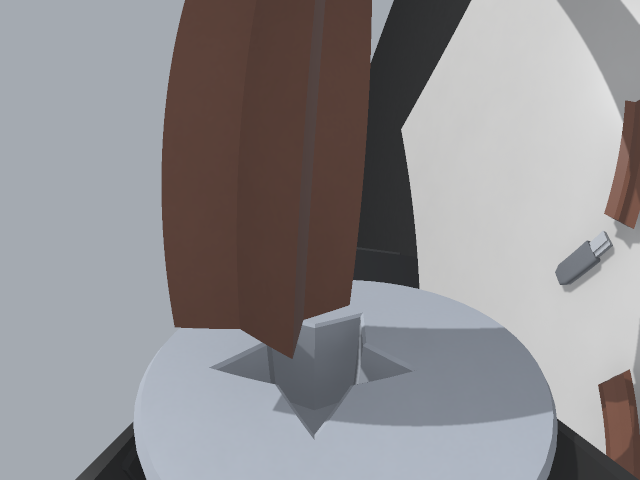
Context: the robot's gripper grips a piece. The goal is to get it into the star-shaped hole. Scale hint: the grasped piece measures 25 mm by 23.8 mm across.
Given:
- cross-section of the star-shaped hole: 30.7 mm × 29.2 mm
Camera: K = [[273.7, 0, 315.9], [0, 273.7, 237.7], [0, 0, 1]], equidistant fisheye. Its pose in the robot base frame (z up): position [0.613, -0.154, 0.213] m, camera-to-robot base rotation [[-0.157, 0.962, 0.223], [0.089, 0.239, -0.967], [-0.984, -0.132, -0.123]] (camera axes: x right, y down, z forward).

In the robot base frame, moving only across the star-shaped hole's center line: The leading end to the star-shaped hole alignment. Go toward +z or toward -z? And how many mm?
8 mm -z
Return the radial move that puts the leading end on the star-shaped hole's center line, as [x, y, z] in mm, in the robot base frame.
[-1.2, -0.6, -7.8]
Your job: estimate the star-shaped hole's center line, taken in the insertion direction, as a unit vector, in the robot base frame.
[0.99, 0.00, -0.15]
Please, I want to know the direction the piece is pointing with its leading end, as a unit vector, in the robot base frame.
[1.00, -0.01, -0.09]
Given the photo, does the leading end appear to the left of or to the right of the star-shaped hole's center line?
left
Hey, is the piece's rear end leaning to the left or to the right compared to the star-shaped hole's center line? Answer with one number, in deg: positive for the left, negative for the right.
-3.4
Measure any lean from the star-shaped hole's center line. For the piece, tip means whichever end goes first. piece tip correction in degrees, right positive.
3.4
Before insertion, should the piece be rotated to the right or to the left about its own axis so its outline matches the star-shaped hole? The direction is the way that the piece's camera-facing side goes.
left
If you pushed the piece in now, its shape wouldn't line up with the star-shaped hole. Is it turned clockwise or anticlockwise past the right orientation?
It's turned anticlockwise past it.
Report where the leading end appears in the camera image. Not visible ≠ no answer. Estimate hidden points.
[261, 304]
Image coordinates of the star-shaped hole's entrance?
[314, 353]
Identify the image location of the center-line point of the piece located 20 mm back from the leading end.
[264, 161]
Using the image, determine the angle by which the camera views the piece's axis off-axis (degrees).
61.8
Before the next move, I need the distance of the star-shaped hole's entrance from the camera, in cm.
4.6 cm
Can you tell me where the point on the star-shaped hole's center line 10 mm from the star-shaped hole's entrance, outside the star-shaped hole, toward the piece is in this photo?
[315, 300]
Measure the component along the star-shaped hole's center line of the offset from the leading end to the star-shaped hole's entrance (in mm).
10
